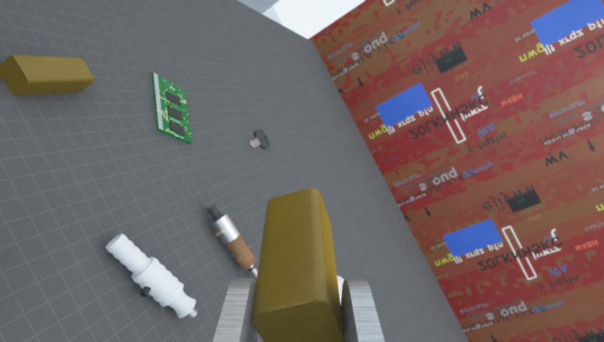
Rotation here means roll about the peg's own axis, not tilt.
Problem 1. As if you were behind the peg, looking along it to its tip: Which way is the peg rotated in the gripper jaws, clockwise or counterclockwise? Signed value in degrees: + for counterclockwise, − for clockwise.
18

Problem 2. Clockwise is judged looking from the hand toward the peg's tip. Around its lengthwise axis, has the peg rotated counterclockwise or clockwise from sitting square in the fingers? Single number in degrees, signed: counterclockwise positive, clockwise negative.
18

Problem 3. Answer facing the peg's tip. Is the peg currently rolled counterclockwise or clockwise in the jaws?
clockwise
